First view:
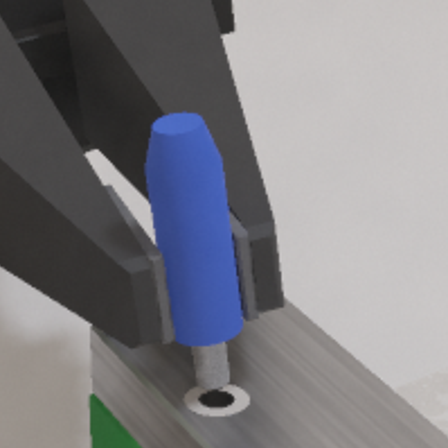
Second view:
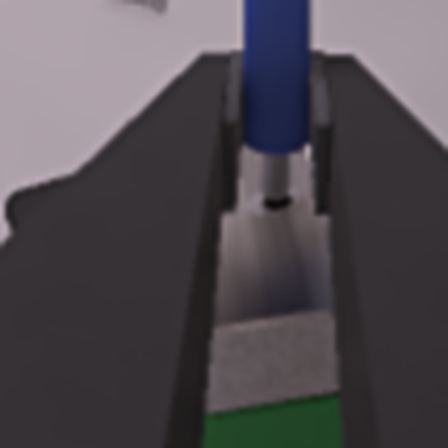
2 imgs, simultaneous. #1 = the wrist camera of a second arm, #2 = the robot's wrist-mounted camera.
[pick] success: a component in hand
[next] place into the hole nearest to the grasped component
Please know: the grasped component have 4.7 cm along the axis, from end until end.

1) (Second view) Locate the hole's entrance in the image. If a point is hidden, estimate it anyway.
(277, 202)
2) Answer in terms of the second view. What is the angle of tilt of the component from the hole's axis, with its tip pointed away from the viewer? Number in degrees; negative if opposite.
0.4
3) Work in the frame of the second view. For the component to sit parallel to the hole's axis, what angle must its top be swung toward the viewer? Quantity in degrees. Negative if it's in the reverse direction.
-0.4
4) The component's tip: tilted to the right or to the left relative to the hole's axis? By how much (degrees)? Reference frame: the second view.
left, 6.7°
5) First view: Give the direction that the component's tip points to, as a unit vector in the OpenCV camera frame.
[0.16, 0.87, 0.46]
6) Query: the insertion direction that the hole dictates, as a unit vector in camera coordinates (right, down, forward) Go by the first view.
[0.05, 0.89, 0.44]
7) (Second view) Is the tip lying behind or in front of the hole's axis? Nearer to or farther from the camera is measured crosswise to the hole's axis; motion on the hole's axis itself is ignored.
in front
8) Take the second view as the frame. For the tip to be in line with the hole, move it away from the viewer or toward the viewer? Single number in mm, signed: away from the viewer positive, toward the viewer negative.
1.3
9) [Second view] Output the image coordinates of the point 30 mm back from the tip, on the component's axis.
(277, 41)
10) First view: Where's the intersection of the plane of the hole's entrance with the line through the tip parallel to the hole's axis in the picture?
(214, 395)
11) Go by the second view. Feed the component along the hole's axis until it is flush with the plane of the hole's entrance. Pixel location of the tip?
(276, 206)
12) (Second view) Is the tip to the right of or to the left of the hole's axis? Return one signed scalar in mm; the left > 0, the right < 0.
0.1
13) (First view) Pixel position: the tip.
(214, 384)
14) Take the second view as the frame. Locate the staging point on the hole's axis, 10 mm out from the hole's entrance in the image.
(271, 152)
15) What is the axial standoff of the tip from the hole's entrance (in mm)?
2.2 mm
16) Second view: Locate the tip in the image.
(275, 195)
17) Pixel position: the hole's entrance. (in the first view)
(216, 399)
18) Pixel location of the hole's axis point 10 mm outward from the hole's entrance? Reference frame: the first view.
(216, 346)
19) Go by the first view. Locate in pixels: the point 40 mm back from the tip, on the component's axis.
(183, 166)
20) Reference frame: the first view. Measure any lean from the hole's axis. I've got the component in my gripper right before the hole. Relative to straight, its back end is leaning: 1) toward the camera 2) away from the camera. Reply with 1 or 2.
1
